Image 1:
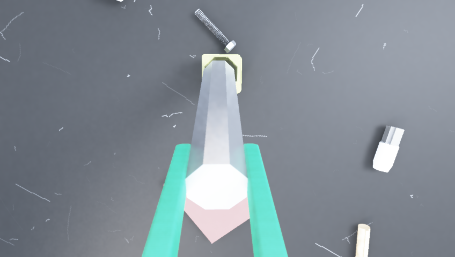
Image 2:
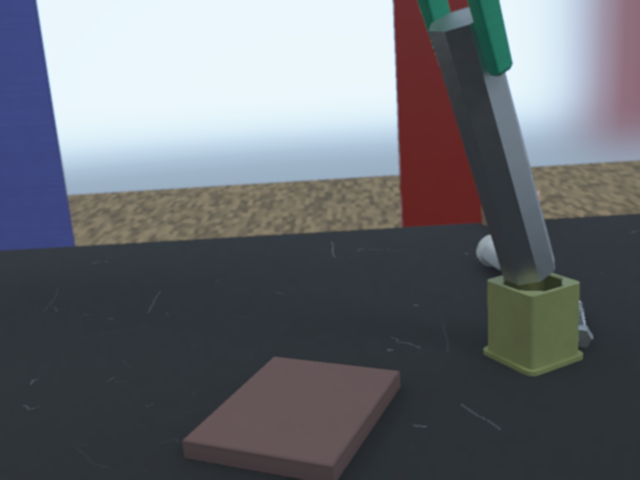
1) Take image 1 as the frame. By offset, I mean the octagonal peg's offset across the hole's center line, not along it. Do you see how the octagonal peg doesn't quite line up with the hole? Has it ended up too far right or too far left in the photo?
It's ended up too far left.
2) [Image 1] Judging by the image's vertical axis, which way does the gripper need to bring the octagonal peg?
Up
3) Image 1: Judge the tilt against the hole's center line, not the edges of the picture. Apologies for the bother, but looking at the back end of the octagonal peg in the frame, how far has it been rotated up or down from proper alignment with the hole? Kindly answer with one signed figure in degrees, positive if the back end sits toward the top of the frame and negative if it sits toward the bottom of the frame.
-21.0°
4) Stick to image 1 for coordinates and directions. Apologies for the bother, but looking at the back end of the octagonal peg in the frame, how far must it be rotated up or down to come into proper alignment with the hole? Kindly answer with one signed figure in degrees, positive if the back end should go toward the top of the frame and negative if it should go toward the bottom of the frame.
+21.0°
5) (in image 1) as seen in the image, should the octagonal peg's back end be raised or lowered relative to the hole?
it should be raised.
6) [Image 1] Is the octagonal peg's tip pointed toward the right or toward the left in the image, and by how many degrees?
Toward the left, 2.8°
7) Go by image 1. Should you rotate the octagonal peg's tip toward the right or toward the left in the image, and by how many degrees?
Toward the right, 2.8°
